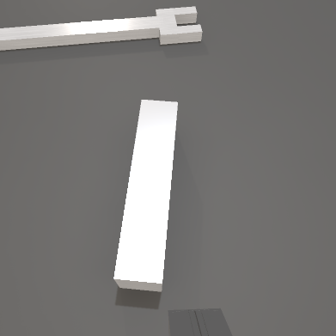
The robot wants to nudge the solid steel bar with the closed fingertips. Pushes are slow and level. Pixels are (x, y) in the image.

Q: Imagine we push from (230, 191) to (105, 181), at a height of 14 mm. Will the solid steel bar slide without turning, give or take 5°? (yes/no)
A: no
